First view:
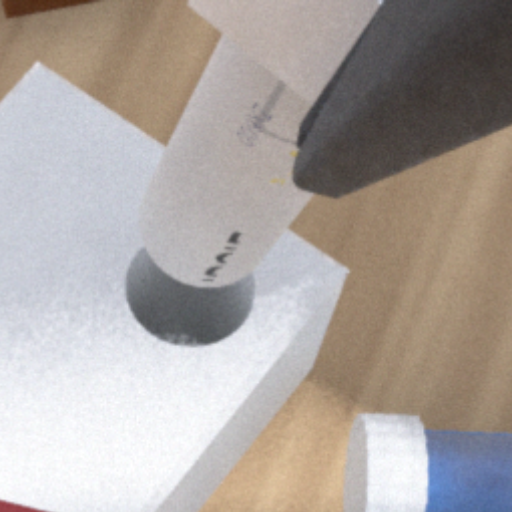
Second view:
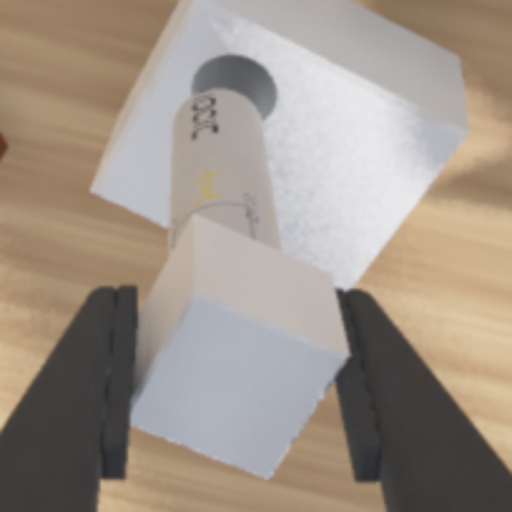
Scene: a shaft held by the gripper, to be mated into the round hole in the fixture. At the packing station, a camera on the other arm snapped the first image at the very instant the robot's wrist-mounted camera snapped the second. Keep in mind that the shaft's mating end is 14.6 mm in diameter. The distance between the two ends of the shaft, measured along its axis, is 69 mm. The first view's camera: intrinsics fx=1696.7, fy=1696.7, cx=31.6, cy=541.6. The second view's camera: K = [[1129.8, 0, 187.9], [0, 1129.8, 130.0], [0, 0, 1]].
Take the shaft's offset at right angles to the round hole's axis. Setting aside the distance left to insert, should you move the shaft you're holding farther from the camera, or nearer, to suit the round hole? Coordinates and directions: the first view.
Nearer
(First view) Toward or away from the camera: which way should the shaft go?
Toward the camera
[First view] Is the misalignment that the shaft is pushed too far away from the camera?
Yes
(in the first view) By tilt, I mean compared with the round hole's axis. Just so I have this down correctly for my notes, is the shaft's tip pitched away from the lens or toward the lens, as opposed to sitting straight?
Away
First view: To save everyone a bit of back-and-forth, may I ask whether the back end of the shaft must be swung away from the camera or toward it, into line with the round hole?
Away
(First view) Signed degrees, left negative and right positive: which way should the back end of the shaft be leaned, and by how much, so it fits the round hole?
-8.2°
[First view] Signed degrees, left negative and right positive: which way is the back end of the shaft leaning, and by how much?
+8.2°
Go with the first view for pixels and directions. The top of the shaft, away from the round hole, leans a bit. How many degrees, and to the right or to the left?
8.2° to the right
